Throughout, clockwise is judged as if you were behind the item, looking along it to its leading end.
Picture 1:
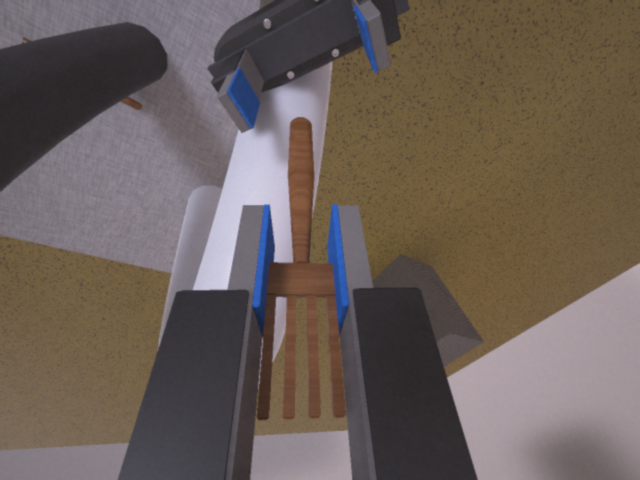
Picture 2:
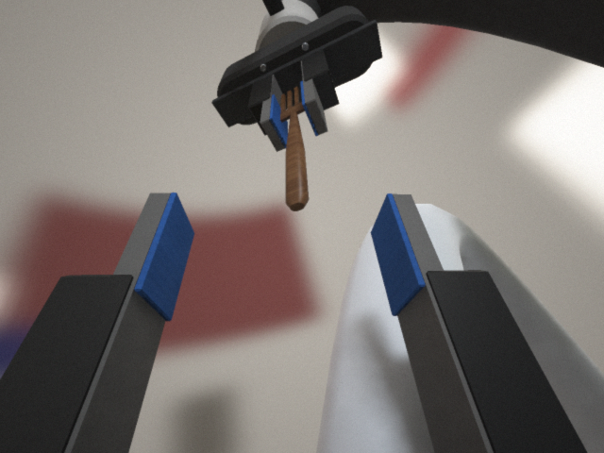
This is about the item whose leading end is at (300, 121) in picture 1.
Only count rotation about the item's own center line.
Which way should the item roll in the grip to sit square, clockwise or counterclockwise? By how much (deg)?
4° counterclockwise
